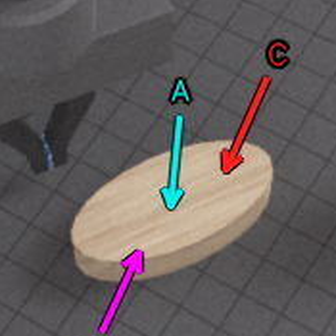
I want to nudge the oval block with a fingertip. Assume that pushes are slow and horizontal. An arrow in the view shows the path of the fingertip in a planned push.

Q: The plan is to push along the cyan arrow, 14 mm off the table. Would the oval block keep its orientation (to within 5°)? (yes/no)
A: yes
